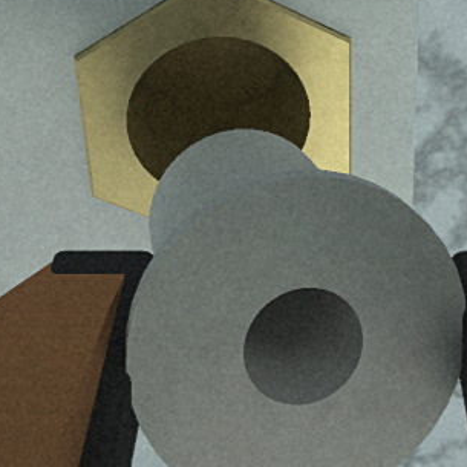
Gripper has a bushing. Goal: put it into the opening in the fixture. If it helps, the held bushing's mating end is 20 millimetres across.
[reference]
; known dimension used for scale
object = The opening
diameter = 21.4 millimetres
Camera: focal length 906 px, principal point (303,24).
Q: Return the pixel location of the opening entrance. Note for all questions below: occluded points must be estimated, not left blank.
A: (219,121)
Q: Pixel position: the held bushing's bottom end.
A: (240,218)
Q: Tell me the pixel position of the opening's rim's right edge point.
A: (310,112)
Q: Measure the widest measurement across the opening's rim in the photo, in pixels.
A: 184
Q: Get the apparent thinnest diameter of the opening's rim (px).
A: 161
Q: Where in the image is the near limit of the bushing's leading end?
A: (230,130)
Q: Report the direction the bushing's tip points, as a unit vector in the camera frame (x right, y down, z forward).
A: [-0.23, -0.12, 0.97]
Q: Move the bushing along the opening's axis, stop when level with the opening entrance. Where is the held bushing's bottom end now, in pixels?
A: (236,171)
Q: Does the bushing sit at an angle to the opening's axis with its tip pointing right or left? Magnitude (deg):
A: 7° left
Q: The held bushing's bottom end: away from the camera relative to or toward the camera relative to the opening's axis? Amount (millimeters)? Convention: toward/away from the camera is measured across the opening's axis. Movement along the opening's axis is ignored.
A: 7 mm away
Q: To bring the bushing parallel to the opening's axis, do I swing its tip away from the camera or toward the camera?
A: Toward
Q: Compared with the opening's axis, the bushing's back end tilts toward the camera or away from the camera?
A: Toward
